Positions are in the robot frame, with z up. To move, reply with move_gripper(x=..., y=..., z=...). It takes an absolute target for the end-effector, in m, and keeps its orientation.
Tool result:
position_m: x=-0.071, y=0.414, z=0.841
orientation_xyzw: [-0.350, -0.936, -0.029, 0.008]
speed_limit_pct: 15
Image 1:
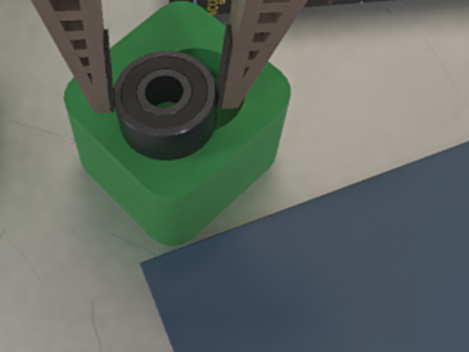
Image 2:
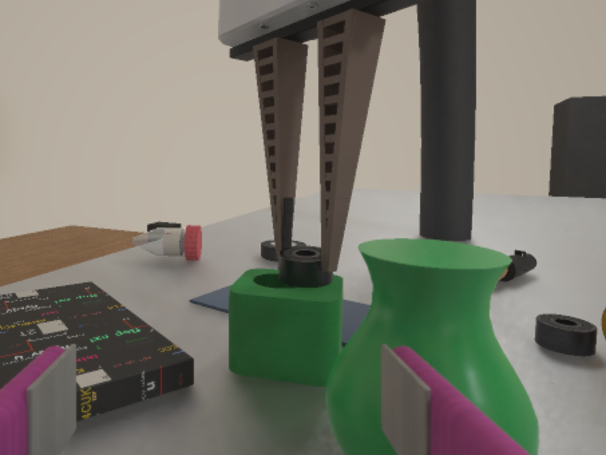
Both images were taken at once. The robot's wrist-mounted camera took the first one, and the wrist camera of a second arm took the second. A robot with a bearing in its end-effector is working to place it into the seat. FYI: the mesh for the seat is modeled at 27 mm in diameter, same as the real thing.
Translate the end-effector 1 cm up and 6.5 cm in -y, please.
move_gripper(x=-0.071, y=0.349, z=0.851)
